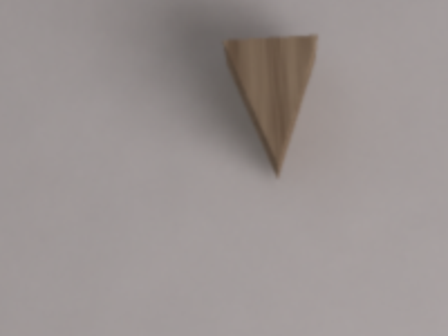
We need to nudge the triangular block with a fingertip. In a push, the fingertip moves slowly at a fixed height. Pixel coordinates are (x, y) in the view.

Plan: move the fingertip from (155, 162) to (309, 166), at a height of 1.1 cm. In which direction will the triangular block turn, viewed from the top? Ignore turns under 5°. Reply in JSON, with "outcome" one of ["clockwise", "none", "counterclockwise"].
{"outcome": "counterclockwise"}
